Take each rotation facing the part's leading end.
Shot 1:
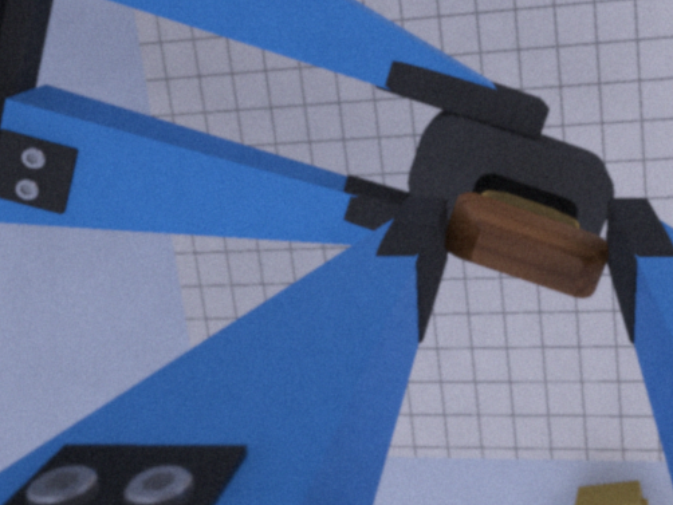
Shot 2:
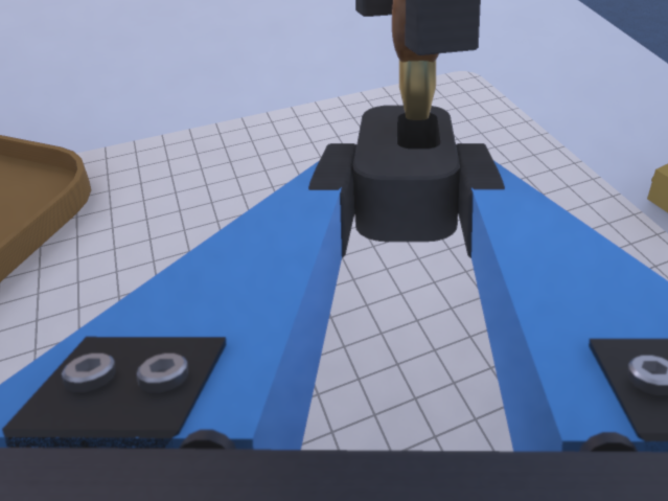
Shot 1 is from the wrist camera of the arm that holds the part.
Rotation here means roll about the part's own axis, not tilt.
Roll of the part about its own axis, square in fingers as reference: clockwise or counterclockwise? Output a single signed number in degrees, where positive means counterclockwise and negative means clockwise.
19
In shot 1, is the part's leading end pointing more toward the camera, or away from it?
away
